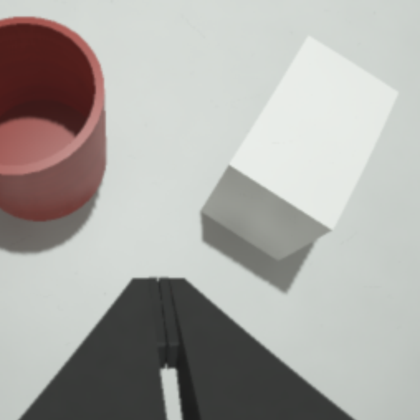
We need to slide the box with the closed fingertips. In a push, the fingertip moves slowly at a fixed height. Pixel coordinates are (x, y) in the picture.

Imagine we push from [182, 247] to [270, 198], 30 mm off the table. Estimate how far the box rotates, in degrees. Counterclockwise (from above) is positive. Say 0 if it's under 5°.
11
